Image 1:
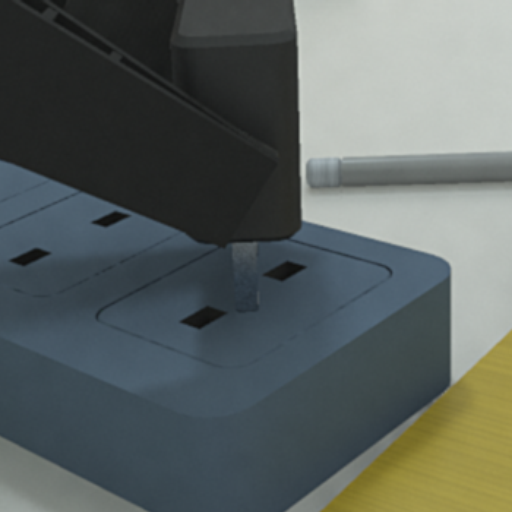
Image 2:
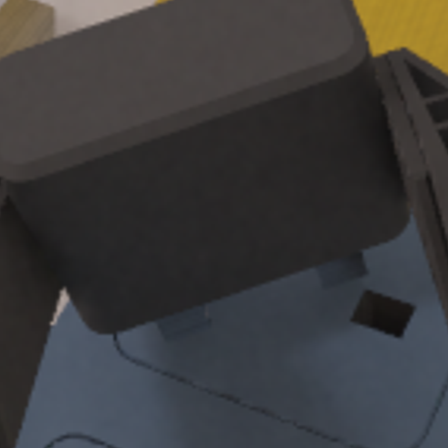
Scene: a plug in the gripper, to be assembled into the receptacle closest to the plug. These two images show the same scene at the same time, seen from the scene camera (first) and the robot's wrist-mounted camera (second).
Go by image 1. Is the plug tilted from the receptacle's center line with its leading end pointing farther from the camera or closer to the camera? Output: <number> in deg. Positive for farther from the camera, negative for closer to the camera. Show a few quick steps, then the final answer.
If it were straight, the plug would be seen about 65° from end-on
It's seen about 64° from end-on
Its top leans 65 - 64 = 1° closer to the camera, so its leading end points farther from the camera
So: 1
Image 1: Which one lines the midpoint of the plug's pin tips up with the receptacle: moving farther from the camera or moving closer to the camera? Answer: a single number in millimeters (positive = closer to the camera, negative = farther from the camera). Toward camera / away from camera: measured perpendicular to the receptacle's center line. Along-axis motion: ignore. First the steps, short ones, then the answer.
Image 1: leading end at (247, 277), receptacle at (245, 293)
Image 2: leading end at (264, 298), receptacle at (308, 288)
Let g be the gap along the axis, d the offset away from image 1's camera, and s the offset to the right in image 1
s ≈ 0.7 mm
In image 1 it looks 2.8 mm out along the axis: 0.9 g + 0.44 d = 2.8
In image 2 it looks -5.9 mm across the axis (right is positive): -1.0 d - 0.01 s = -5.9
Solving: g = 0.2 mm, d = 5.9 mm
So: 5.9
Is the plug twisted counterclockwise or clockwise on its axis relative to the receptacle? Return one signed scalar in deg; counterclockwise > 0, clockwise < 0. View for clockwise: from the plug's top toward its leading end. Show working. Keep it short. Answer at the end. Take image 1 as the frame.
Across its leading end, its midline runs from (236, 278) to (258, 277)
Matched to the receptacle, that would run from (239, 275) to (255, 280)
So it's rolled about 41° counterclockwise
So: 41
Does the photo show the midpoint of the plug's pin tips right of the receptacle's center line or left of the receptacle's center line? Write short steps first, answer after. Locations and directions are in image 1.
Leading end at (247, 277), receptacle at (245, 293)
Gap along the axis ≈ 0.2 mm
Pushed straight in, it lands at (247, 279)
Its miss has a component of 3.7 px right
Scale that way ≈ 5.51 px/mm
Offset = 3.7 / 5.51 = 0.7 mm
So: right
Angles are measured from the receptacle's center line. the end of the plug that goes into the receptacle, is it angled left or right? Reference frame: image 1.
left
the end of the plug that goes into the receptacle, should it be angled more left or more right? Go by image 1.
right
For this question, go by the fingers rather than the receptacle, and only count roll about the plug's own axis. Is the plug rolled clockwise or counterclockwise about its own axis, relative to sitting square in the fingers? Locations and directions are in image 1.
counterclockwise
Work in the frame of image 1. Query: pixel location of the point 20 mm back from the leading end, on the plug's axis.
(242, 175)
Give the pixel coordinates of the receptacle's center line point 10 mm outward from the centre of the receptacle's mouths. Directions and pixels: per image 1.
(240, 242)
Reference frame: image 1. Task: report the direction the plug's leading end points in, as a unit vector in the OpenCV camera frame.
[0.06, 0.87, 0.48]
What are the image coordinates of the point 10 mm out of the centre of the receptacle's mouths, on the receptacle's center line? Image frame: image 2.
(293, 248)
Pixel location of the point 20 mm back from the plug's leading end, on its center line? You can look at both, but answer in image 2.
(230, 212)
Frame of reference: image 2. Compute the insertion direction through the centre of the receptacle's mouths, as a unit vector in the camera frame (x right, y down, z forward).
[0.22, 0.65, 0.72]
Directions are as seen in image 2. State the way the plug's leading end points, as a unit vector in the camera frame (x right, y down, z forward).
[0.23, 0.68, 0.70]
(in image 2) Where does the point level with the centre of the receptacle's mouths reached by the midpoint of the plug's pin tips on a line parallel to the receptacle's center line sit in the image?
(265, 299)
